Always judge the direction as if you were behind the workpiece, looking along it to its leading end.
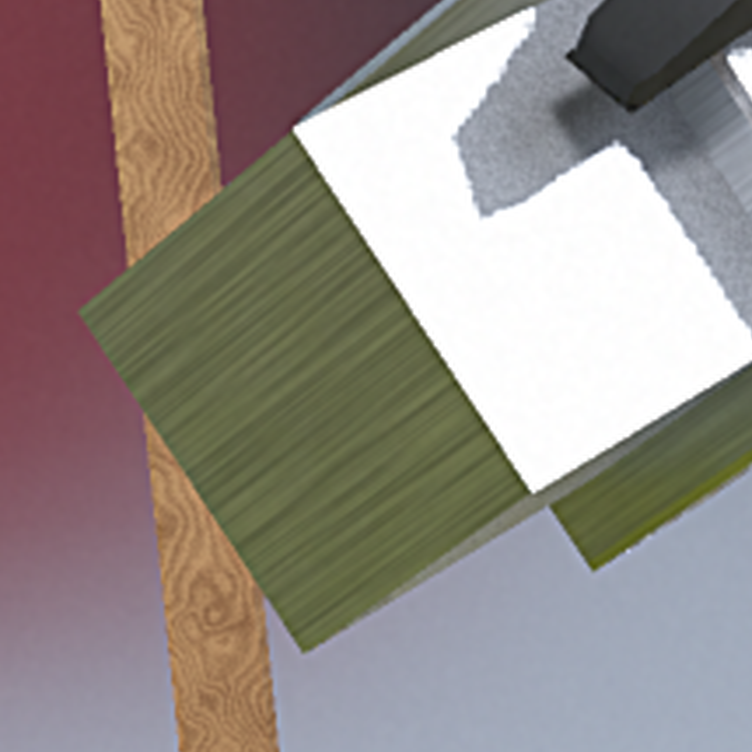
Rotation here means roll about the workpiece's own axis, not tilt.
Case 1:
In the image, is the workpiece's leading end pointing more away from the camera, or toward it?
toward
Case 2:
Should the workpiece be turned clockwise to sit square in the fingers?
yes
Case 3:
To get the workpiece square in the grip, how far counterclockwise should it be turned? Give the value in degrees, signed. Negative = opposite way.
-18
